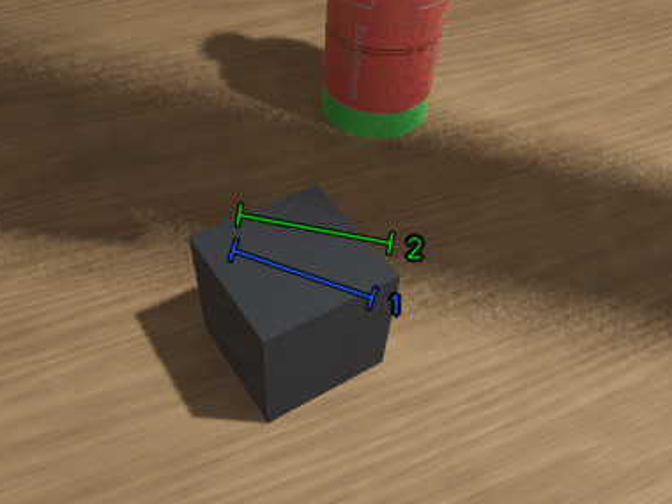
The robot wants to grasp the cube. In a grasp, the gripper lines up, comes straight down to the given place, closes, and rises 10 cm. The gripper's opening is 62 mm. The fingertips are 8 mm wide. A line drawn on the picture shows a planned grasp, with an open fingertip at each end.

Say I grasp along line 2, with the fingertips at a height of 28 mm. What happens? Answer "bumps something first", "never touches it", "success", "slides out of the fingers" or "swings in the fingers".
slides out of the fingers
